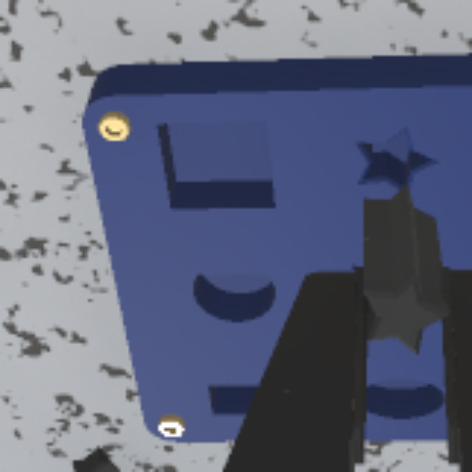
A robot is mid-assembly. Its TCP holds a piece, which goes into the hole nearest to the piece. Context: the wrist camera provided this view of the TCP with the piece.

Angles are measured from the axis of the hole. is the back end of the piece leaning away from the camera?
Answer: no
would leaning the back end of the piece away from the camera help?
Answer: yes
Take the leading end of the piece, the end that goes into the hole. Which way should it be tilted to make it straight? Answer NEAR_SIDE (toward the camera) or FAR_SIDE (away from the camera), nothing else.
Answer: NEAR_SIDE
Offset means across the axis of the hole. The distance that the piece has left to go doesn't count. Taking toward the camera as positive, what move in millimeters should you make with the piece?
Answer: -6 mm
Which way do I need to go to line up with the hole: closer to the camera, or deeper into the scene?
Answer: Deeper into the scene.
